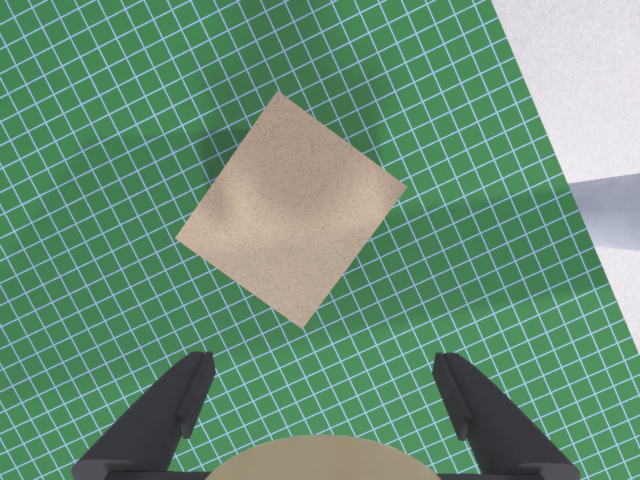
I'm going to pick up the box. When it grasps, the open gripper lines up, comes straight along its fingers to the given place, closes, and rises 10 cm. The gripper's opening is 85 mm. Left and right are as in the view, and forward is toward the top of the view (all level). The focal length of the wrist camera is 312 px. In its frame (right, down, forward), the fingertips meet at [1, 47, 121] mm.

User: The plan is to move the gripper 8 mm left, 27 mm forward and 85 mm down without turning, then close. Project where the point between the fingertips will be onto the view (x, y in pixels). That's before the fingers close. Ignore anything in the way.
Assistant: [311, 263]

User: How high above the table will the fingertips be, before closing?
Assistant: 39 mm

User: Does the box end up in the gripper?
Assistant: No.

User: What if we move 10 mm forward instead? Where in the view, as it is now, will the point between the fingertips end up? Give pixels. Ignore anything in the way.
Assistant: [323, 336]

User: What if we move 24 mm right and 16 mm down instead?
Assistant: [377, 345]
